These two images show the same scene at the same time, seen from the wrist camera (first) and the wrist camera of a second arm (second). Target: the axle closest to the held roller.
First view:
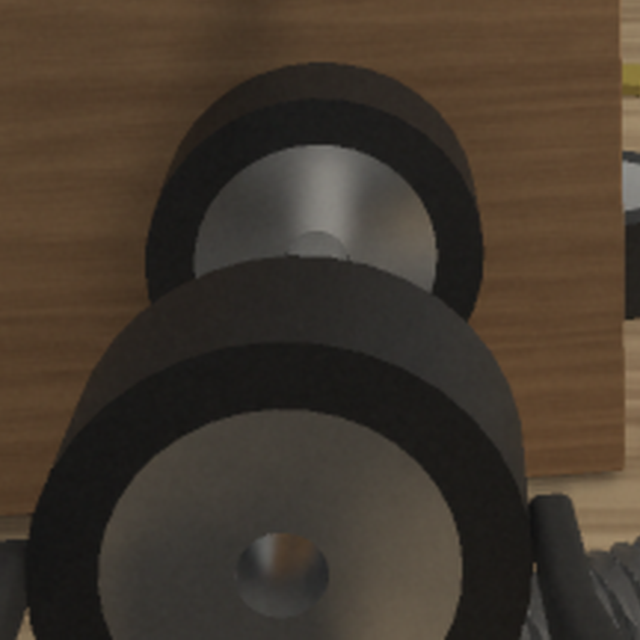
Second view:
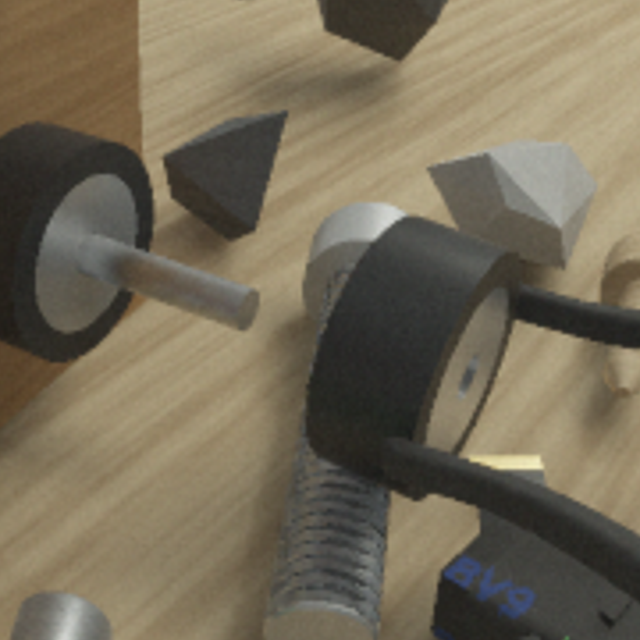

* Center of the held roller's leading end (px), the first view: (298, 463)
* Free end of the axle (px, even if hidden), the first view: (306, 383)
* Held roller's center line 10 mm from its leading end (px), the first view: (290, 519)
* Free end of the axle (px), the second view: (248, 310)
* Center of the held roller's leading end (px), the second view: (369, 337)
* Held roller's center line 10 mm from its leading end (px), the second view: (420, 358)
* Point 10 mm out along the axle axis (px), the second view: (296, 326)
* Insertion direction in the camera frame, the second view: [-0.91, -0.28, 0.30]
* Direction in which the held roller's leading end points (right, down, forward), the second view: [-0.89, -0.34, 0.31]
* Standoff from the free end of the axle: 24 mm
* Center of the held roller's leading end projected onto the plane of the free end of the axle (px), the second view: (249, 296)
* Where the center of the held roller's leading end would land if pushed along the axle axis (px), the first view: (307, 359)

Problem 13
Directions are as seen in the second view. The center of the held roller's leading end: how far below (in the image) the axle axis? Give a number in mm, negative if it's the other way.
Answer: -2

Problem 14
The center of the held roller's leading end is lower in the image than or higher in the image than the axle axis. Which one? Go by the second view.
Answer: Higher

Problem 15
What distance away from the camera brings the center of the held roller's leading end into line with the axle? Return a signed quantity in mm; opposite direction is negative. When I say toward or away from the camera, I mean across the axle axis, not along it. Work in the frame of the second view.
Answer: 2
